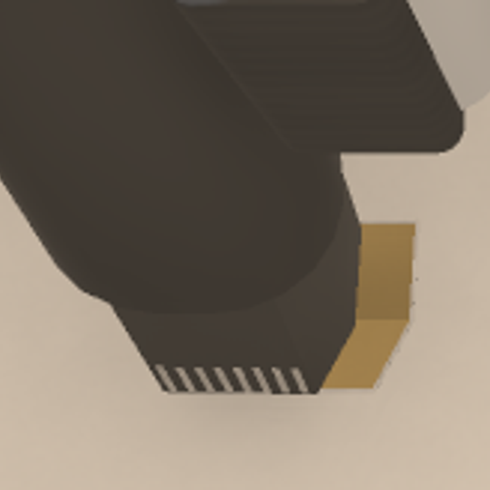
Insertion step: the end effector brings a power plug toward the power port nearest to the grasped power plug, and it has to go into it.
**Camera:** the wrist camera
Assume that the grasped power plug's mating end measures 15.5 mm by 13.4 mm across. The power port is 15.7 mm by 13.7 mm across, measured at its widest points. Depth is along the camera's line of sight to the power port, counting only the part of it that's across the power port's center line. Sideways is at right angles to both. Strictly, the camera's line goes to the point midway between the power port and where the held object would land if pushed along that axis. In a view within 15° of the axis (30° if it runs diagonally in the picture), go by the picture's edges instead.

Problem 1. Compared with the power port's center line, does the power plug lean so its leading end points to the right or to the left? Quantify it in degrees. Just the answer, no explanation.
2 deg left
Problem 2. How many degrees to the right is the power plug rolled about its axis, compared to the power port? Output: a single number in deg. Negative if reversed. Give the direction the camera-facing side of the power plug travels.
0
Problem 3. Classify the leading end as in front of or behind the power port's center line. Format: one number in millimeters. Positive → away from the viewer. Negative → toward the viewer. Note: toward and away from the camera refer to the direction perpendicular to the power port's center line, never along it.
-0.2
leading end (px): [248, 310]
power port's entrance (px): [304, 305]
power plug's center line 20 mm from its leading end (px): [168, 144]
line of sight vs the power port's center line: 33 deg
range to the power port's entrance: 14.8 cm
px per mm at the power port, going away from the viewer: 12.0
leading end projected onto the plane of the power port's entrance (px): [258, 328]
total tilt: 2 deg
